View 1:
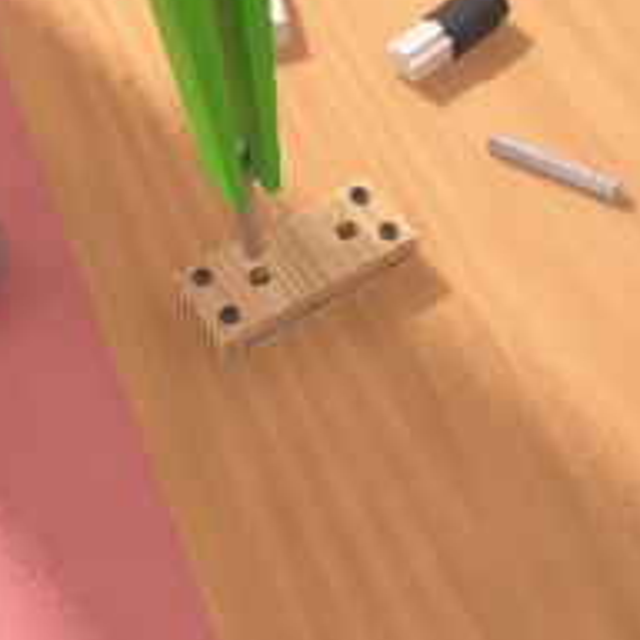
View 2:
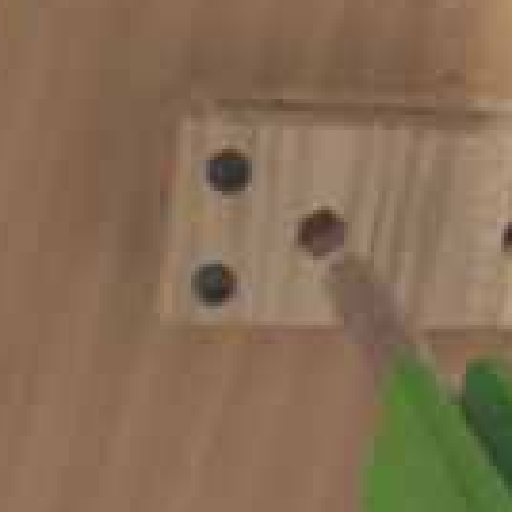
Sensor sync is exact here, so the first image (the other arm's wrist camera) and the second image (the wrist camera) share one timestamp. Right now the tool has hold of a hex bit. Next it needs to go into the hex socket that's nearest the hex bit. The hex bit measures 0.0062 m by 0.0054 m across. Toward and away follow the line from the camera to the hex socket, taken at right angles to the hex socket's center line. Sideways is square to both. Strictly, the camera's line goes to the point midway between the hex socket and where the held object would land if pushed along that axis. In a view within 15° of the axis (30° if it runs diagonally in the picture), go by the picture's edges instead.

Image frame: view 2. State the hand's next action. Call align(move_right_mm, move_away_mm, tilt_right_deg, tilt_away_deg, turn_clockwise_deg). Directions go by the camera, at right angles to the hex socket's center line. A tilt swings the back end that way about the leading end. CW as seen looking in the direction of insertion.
align(0.0, 0.0, 0, 0, 0)
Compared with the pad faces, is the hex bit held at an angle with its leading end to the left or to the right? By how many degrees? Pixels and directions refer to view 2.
0°
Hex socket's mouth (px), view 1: (259, 276)
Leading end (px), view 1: (254, 251)
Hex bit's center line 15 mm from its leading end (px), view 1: (247, 212)
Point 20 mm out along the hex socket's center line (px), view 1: (249, 226)
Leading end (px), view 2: (348, 275)
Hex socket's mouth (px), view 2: (322, 233)
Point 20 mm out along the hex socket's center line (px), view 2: (374, 317)
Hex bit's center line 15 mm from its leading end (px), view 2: (390, 343)
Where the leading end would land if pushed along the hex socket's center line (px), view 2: (322, 233)
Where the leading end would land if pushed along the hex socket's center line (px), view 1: (259, 276)
